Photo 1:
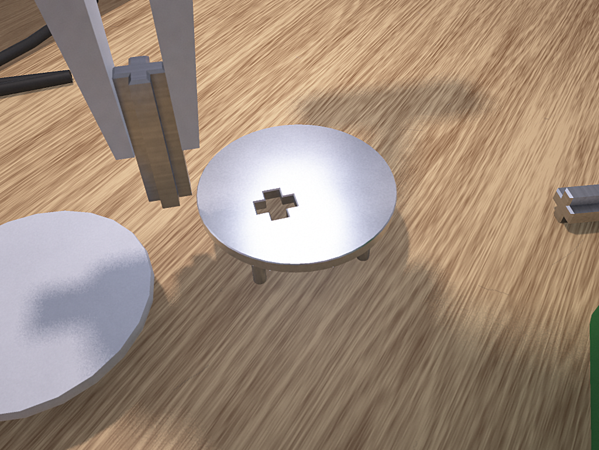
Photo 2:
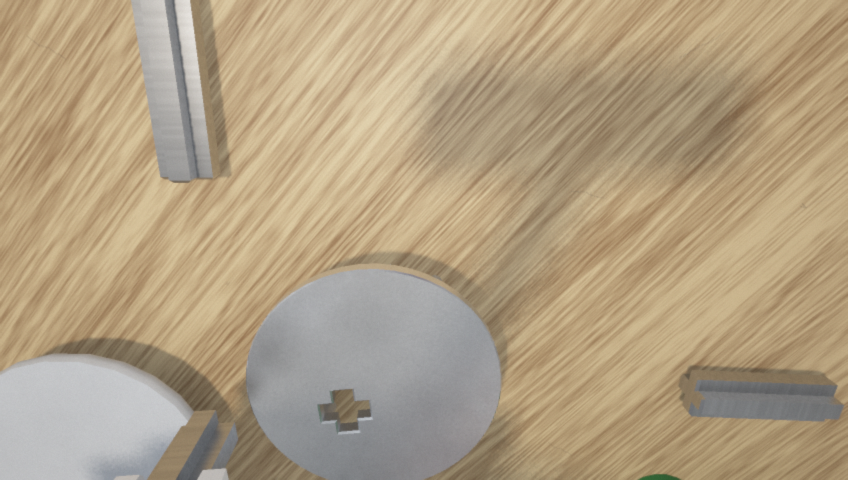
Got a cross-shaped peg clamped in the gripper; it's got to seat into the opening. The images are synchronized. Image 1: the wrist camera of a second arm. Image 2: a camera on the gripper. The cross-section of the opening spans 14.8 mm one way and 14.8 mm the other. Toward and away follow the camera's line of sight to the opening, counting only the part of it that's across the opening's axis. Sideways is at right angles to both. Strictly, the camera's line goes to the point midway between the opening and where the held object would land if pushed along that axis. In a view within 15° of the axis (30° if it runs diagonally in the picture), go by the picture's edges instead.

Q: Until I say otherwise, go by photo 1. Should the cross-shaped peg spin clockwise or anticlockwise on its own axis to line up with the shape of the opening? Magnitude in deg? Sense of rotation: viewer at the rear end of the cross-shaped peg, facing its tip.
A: Anticlockwise, 2°

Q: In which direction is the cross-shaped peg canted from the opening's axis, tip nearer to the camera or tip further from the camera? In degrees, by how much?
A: Nearer, 1°

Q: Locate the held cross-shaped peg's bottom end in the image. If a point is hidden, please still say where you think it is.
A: (170, 194)

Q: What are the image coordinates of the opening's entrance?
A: (275, 203)

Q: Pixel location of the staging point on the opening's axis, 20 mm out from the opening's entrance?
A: (272, 161)

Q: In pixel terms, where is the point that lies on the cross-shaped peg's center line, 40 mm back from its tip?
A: (144, 93)

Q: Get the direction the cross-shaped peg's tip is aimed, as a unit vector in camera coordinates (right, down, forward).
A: [0.01, 0.69, 0.72]

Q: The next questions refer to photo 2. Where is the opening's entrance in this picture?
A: (345, 411)

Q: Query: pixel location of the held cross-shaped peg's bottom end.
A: (211, 430)

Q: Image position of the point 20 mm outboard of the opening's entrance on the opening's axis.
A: (335, 461)

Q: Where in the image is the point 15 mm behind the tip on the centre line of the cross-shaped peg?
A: (189, 470)

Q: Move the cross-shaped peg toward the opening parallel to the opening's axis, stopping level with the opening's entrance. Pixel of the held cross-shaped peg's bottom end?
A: (223, 408)

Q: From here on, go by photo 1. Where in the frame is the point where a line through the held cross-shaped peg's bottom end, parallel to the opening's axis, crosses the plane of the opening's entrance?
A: (176, 213)
